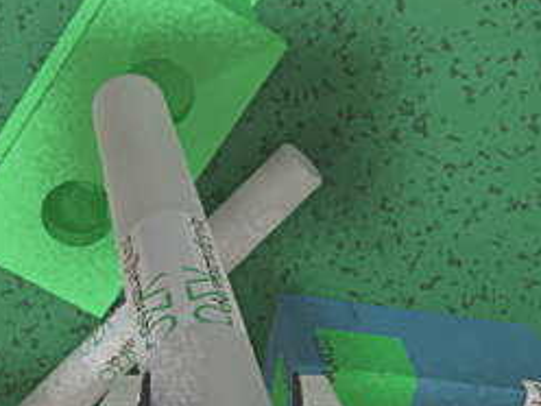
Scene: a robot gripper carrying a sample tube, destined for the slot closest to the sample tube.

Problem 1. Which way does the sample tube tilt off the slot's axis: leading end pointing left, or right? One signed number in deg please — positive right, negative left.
-7
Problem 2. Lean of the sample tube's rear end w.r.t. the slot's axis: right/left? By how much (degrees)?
Right, 7°
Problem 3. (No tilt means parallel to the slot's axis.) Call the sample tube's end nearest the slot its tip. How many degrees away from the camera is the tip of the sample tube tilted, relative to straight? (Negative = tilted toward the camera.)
-5°
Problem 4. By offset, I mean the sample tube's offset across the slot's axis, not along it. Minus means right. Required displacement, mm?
-6 mm
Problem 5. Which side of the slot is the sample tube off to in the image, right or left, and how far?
Left, 6 mm
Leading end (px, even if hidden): (128, 105)
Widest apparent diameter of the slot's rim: 76 px
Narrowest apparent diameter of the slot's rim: 71 px
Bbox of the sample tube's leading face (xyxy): [95, 76, 160, 135]
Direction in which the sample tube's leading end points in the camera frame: [-0.20, -0.36, 0.91]
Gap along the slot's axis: 8 mm
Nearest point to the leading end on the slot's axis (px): (157, 107)
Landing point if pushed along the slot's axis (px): (128, 93)
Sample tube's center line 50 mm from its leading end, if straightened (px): (122, 215)
